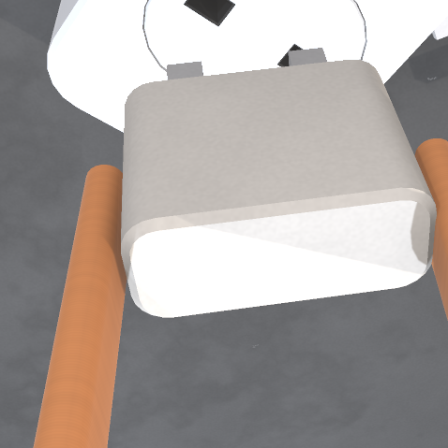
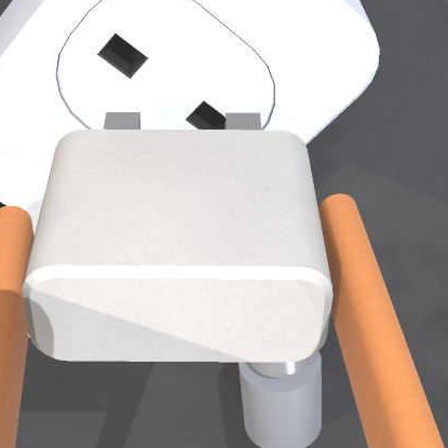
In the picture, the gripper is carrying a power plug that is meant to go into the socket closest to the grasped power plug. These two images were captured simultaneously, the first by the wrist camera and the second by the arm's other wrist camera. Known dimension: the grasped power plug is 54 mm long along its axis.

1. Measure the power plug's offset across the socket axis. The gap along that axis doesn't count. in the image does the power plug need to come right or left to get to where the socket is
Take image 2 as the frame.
left

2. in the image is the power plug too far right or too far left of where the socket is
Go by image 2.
too far right

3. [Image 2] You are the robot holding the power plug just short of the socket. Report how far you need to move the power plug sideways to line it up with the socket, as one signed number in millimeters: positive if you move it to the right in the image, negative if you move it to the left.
-2.7 mm

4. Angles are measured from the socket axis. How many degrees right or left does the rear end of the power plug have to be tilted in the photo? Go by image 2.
2° right.

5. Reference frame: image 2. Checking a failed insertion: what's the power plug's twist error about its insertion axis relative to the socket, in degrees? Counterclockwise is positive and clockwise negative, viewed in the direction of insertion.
41°

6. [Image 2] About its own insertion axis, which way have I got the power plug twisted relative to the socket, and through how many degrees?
Counterclockwise, through 41 degrees.

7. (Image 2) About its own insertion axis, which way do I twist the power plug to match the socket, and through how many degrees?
Clockwise, through 41 degrees.
